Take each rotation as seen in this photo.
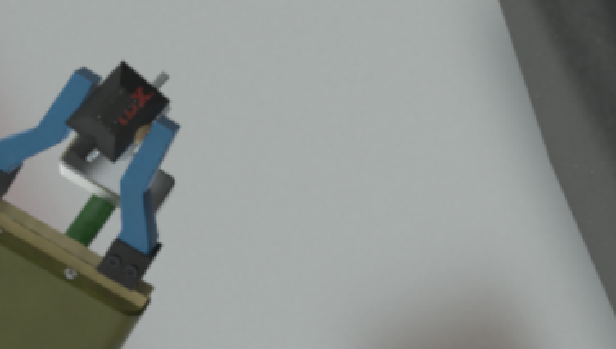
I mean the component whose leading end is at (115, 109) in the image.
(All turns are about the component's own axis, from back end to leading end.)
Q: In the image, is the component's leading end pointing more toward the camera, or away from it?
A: Toward
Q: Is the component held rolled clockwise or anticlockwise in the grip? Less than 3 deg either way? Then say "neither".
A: Clockwise
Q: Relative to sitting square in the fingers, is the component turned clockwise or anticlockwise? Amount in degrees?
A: 9 deg clockwise
